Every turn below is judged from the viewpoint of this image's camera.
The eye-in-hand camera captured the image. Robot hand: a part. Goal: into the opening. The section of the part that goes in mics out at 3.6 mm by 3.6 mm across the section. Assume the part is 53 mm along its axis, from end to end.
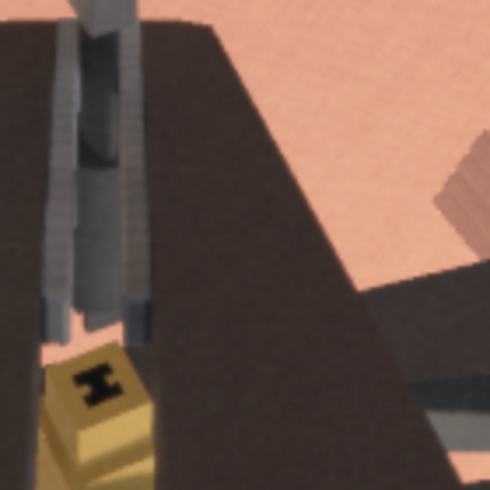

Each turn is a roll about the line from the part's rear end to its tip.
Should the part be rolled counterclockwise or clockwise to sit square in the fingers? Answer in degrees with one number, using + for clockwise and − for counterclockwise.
25
